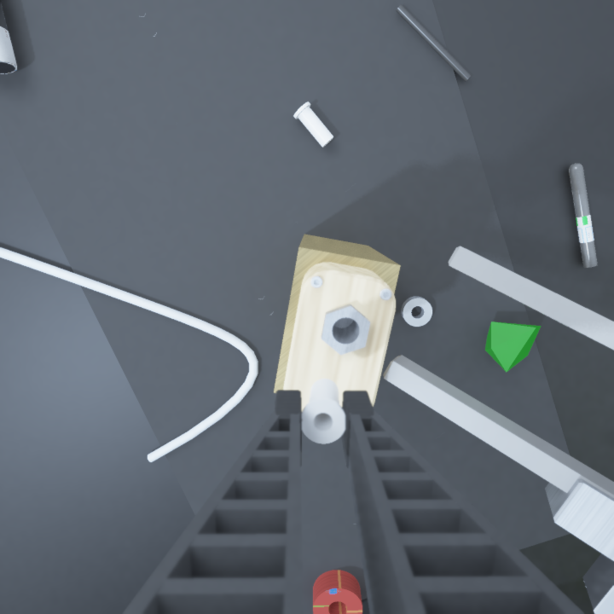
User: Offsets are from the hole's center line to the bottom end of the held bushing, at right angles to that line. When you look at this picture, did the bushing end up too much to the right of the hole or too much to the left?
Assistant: left
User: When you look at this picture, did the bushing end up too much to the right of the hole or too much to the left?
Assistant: left
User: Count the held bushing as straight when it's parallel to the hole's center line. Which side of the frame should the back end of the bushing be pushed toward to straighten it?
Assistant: Right
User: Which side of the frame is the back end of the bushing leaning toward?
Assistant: Left
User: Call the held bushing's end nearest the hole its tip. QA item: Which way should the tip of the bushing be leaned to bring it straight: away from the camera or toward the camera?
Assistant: The tip should be leaned 5.0° toward the camera.
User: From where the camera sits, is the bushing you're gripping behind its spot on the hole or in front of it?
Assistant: Behind
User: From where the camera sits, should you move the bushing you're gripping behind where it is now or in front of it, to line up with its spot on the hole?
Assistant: In front
